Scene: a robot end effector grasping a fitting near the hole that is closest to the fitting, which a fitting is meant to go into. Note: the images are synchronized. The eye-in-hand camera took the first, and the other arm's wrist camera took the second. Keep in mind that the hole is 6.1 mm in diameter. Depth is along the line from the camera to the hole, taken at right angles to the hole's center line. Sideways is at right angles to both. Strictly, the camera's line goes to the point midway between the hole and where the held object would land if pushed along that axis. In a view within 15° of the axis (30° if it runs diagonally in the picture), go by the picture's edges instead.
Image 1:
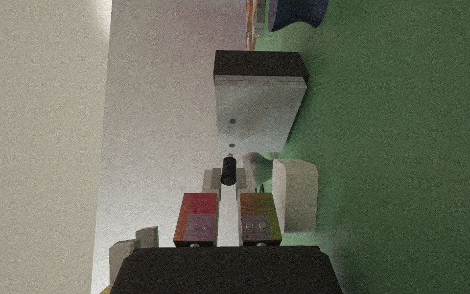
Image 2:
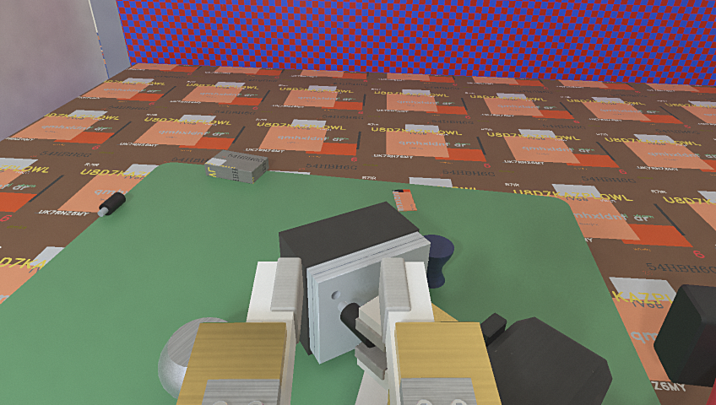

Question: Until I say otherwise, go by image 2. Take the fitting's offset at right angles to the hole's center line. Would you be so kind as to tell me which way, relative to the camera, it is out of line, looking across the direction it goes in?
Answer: Toward the camera
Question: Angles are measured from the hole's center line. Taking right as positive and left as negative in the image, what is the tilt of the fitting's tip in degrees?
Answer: -7°
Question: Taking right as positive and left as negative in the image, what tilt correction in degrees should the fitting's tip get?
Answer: 7°
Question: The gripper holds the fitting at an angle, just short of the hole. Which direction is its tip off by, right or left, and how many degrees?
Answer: Left, 7 degrees
